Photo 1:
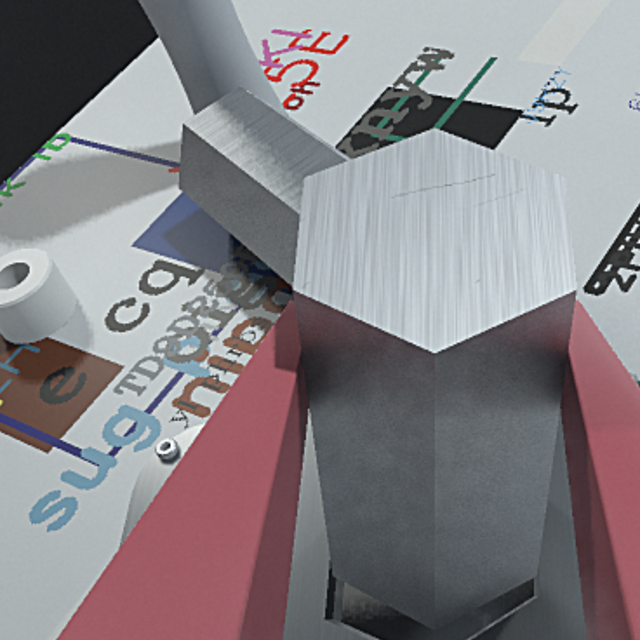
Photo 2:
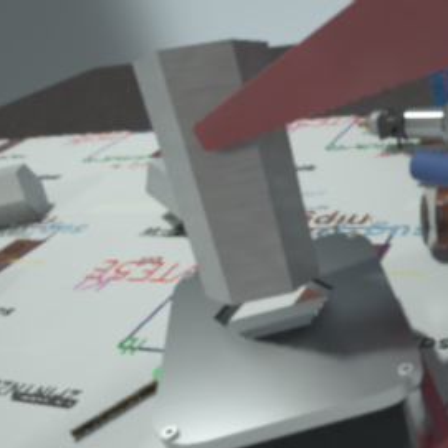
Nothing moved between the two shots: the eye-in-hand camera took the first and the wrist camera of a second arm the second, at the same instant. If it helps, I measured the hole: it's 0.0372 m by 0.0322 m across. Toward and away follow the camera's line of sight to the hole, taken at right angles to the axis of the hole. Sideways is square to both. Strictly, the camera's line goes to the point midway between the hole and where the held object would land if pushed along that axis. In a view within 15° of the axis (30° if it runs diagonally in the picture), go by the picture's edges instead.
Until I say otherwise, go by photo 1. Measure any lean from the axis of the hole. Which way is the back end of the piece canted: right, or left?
It's canted right.

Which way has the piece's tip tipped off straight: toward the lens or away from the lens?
Away from the lens, by 8°.

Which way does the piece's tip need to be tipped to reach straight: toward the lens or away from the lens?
Toward the lens, by 8°.

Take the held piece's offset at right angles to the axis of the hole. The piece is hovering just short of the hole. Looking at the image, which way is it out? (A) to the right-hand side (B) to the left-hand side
A

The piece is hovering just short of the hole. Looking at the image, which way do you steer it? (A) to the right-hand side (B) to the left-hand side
B
